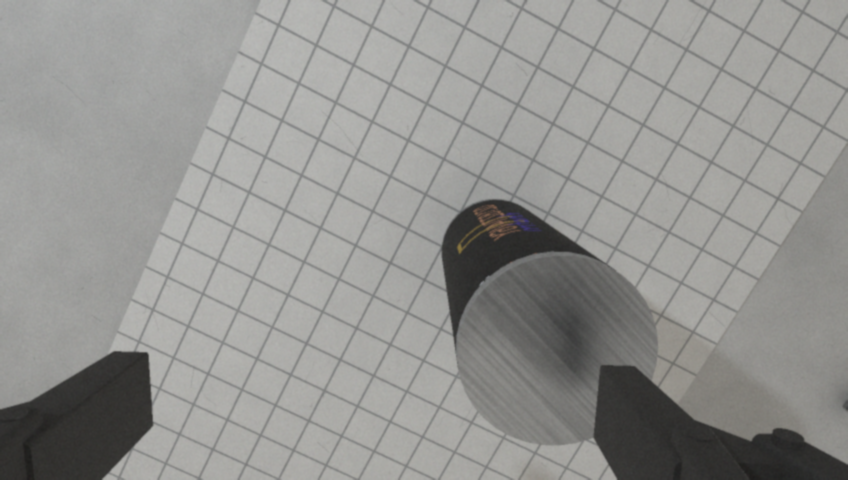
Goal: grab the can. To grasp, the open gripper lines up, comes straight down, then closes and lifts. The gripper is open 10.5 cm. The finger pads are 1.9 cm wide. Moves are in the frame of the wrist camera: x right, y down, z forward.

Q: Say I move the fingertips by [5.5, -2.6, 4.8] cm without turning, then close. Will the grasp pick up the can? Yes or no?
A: Yes

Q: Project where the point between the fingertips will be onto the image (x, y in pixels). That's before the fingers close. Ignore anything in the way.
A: [556, 274]

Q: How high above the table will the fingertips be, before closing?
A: 9.8 cm
